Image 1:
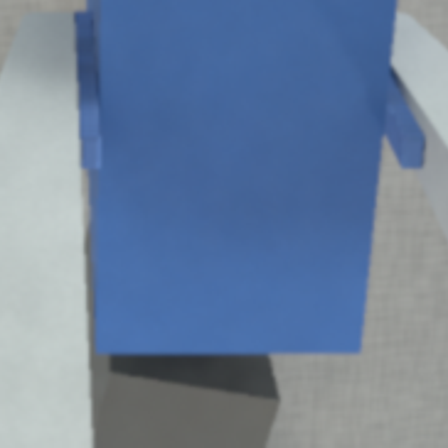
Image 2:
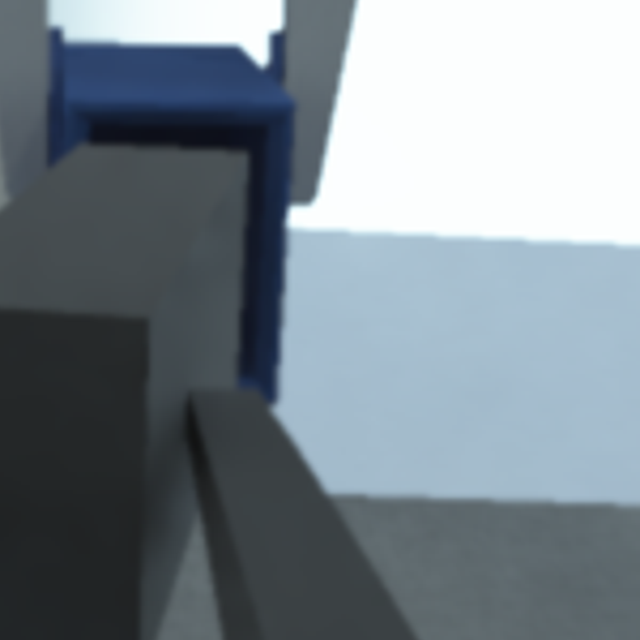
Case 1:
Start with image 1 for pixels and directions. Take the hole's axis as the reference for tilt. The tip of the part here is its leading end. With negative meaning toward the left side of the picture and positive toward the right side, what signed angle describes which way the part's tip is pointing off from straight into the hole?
+11.5°
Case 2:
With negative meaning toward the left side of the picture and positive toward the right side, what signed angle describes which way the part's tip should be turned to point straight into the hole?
-11.5°
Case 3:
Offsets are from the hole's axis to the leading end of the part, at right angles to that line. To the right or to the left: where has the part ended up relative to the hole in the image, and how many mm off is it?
To the left, 2.8 mm
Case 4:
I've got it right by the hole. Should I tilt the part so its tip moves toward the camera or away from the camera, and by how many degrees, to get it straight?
Tip toward the camera, 2.8°
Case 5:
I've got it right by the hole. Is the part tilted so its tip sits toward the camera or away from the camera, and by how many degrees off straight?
Tip away from the camera, 2.8°
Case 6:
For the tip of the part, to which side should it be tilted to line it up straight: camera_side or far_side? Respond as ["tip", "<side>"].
["tip", "camera_side"]
